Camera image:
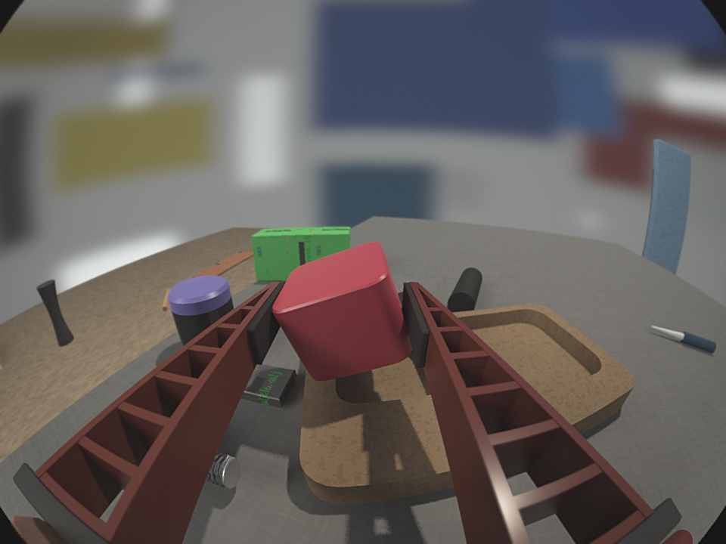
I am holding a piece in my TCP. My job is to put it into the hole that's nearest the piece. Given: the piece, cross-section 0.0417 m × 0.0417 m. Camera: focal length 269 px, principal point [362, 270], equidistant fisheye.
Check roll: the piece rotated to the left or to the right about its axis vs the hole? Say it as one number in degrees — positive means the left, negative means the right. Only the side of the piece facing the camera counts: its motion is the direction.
+6

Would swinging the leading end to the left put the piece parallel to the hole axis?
Yes

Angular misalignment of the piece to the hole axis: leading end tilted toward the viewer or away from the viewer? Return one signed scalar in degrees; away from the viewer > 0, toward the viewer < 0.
+4

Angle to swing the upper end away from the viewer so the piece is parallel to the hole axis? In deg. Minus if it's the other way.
+4

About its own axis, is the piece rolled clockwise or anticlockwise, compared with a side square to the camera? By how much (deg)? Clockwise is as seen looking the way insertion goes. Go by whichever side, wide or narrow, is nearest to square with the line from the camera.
Clockwise, 14 degrees
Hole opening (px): [383, 365]
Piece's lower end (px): [360, 340]
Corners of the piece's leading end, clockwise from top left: [322, 325], [399, 303], [413, 358], [310, 383]
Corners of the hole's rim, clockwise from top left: [333, 341], [416, 335], [445, 392], [336, 404]
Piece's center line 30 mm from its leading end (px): [333, 280]
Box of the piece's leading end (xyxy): [310, 303, 413, 383]
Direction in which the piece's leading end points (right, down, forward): [0.33, 0.87, 0.37]
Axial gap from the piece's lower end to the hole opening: 14.4 mm
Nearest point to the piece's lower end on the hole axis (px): [384, 340]
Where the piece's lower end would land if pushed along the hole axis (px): [360, 365]
